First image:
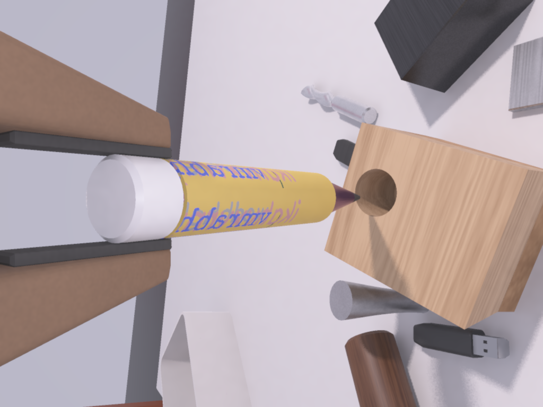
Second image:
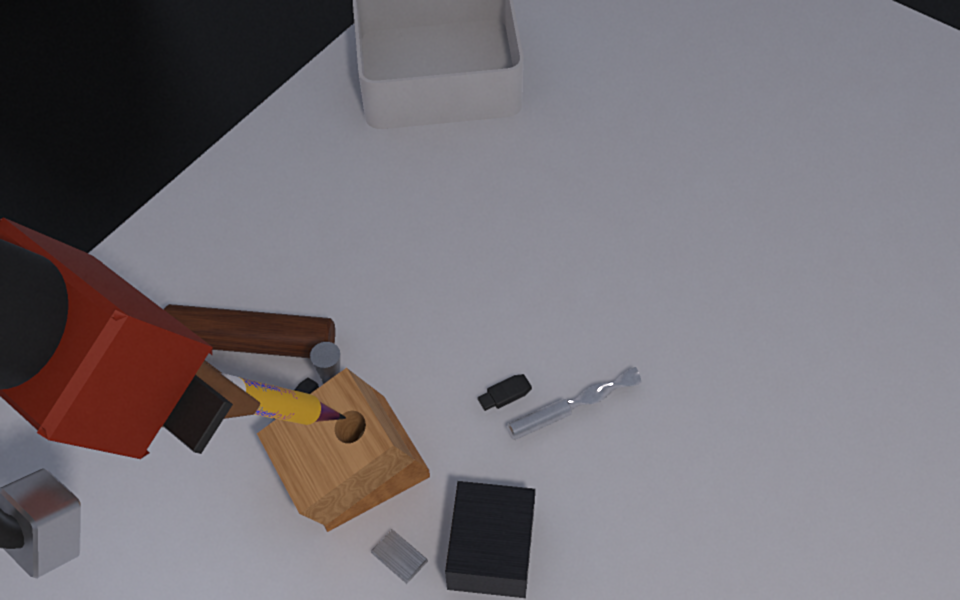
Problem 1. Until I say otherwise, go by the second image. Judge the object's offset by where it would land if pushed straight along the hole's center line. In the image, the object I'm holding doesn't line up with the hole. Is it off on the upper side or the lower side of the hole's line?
upper
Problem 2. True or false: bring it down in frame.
True
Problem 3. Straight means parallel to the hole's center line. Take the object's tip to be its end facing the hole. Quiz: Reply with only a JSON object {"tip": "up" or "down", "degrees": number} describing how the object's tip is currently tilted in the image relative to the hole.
{"tip": "up", "degrees": 9}
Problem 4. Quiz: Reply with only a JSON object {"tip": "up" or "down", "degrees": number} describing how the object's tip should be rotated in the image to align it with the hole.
{"tip": "down", "degrees": 9}
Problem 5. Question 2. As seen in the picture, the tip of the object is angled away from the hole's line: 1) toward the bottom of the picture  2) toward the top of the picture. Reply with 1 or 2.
2
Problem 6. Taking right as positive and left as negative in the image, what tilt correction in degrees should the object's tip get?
-7°
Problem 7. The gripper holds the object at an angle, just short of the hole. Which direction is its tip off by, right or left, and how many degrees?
Right, 7 degrees
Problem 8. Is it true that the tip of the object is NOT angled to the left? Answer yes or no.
yes
